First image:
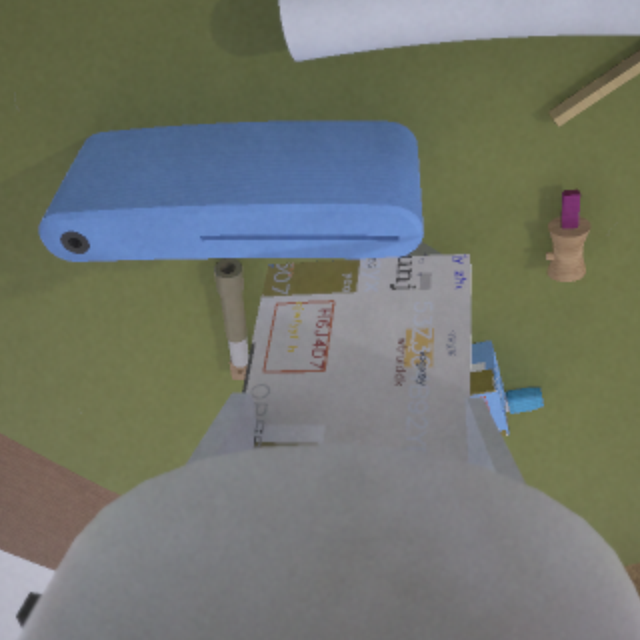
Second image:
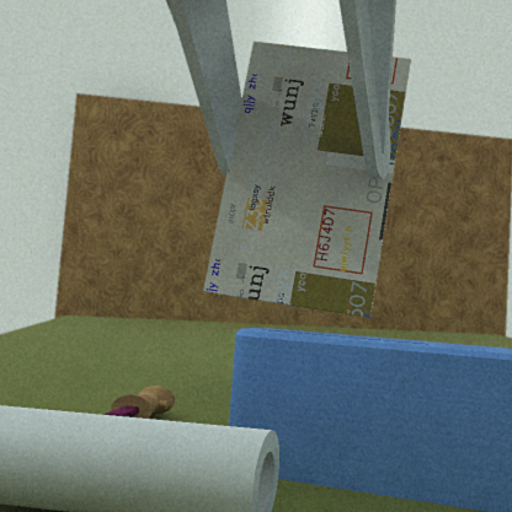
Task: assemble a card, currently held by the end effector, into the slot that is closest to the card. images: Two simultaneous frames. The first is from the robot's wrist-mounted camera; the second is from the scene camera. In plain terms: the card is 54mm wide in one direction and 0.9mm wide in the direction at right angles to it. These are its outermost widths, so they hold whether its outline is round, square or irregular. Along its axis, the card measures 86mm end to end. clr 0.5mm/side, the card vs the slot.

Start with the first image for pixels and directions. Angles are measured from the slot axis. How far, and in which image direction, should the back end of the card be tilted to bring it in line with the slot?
3.4° to the right

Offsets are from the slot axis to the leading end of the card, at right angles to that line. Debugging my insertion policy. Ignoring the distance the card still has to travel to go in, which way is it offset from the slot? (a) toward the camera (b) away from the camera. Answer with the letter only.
a

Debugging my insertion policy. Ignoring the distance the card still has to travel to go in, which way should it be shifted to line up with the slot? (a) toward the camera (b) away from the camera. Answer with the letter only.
b

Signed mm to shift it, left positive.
18.6 mm

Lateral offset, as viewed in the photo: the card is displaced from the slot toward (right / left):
Right

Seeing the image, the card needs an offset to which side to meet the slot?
The left

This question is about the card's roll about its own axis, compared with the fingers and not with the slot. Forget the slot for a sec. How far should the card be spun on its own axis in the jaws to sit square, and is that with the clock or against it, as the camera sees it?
11.9 degrees with the clock

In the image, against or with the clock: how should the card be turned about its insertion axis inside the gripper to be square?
with the clock

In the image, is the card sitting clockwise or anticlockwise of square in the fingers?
anticlockwise

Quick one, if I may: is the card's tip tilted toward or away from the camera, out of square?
Toward

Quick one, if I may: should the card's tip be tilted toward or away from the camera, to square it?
Away

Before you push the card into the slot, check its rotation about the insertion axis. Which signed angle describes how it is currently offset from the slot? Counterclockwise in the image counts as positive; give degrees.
+11.7°
